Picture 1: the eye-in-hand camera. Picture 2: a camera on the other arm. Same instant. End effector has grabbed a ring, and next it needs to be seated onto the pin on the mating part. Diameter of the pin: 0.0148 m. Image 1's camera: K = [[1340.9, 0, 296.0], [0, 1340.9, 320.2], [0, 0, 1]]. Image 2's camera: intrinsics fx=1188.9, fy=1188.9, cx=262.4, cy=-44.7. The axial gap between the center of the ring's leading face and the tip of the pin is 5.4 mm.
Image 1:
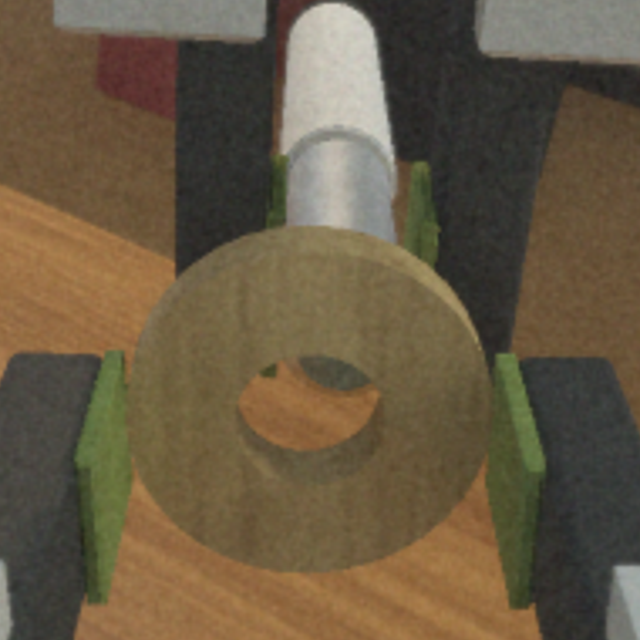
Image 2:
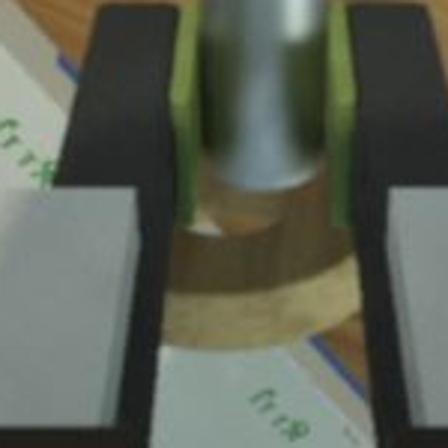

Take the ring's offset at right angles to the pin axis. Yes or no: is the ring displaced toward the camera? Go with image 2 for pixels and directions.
No
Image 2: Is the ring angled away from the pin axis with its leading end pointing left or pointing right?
Left
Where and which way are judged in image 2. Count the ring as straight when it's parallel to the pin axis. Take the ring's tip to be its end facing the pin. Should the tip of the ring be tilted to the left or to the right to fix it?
The tip should be tilted to the right.
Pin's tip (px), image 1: (344, 348)
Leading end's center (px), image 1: (307, 388)
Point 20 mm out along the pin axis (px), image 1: (348, 440)
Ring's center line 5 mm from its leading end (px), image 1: (309, 410)
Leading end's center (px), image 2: (230, 198)
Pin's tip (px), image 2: (262, 170)
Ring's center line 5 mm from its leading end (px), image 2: (232, 233)
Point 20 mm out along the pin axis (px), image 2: (262, 309)
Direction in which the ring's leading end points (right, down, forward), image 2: [-0.04, -0.94, -0.35]
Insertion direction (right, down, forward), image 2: [0.00, -0.93, -0.36]
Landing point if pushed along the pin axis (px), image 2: (230, 159)
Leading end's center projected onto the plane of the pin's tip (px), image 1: (307, 364)
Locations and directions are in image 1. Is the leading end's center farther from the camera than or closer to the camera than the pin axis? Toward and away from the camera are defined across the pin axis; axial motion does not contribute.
Farther
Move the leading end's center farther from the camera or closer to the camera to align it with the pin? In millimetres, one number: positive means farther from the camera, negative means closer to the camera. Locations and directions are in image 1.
-2.0
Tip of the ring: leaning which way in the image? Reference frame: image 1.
Left
